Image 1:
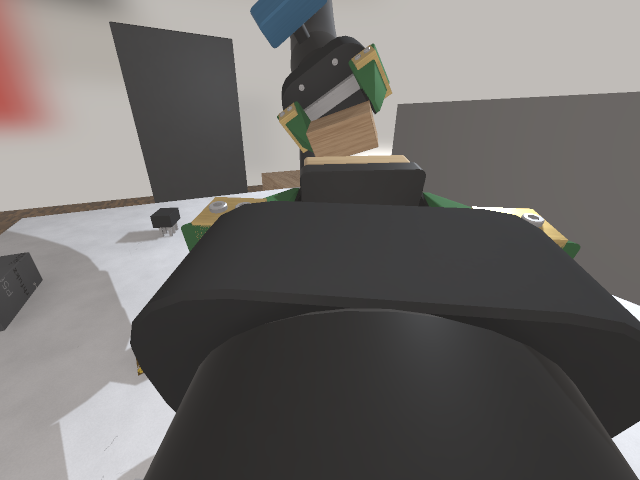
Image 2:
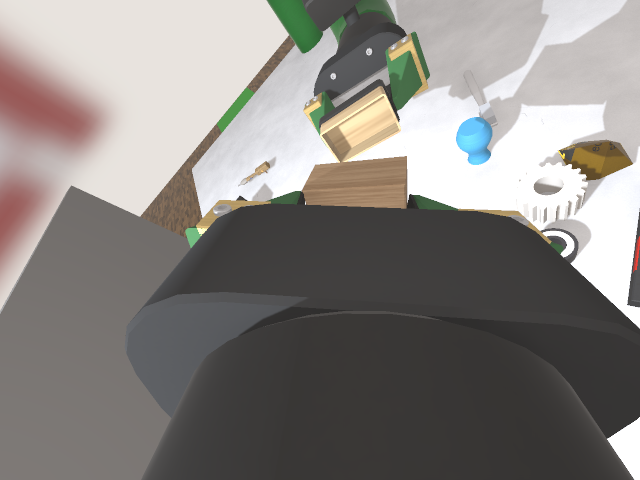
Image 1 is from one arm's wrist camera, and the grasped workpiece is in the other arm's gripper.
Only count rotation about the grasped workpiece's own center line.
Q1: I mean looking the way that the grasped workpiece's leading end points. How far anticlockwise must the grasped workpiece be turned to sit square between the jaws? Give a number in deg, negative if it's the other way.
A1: -12
